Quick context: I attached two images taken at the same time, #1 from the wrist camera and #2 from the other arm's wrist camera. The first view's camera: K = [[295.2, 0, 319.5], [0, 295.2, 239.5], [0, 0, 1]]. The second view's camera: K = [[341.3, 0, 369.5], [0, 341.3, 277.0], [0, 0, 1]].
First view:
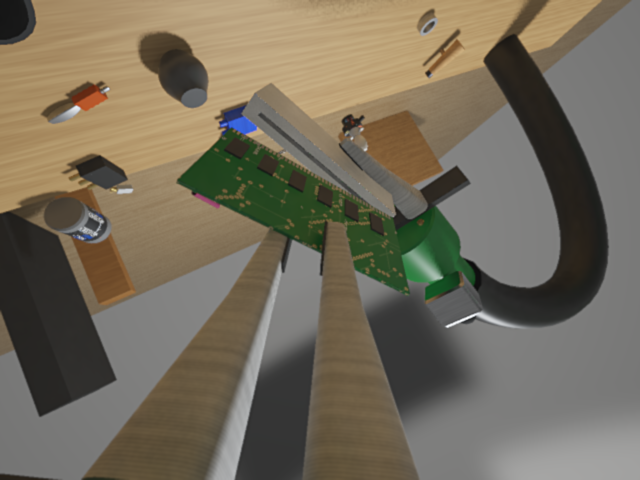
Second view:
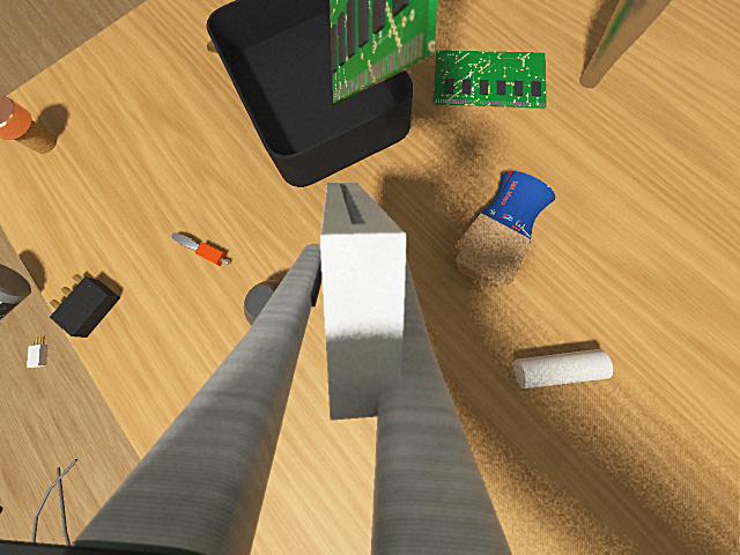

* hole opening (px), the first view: (323, 167)
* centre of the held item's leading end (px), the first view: (317, 176)
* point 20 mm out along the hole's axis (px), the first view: (319, 181)
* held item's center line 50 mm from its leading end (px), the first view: (306, 237)
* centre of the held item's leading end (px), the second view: (363, 88)
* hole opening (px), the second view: (347, 195)
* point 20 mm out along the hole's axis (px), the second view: (345, 125)
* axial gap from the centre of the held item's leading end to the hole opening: 30.2 mm
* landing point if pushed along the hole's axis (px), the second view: (364, 194)
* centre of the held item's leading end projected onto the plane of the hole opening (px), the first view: (323, 155)
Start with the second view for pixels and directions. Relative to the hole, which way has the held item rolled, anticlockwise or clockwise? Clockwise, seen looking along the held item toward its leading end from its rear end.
anticlockwise
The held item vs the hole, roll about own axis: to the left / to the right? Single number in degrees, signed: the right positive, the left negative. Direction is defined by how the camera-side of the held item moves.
10
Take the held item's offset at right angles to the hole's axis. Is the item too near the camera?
No
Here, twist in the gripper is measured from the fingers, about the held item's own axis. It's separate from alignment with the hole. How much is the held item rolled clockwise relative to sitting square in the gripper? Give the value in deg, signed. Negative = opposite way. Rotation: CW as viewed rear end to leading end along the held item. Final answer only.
28
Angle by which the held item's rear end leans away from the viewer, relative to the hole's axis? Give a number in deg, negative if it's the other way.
-2
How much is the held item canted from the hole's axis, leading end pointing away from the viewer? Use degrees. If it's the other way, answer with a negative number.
2
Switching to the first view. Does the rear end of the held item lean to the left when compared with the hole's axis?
no
